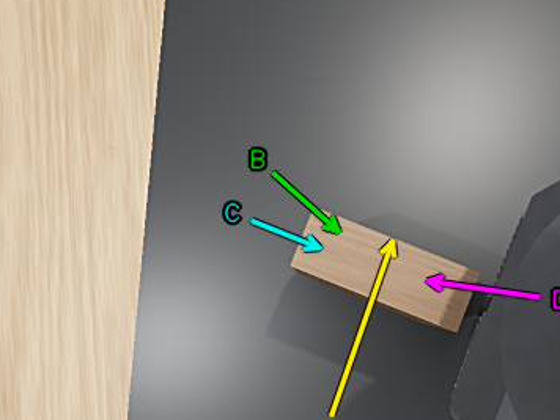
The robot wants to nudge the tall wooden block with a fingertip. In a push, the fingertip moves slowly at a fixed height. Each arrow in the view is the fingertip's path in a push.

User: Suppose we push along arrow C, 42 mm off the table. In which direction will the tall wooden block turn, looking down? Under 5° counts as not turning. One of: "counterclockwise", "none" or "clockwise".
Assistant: none
